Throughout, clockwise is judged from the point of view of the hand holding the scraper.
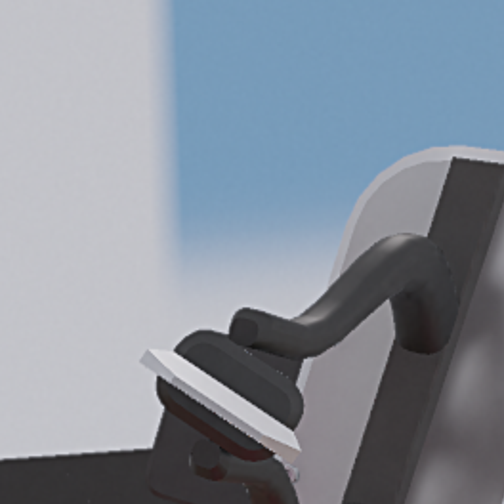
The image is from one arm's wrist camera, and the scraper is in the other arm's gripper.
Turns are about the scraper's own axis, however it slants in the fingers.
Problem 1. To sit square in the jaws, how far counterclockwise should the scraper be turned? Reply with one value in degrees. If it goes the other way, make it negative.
-18
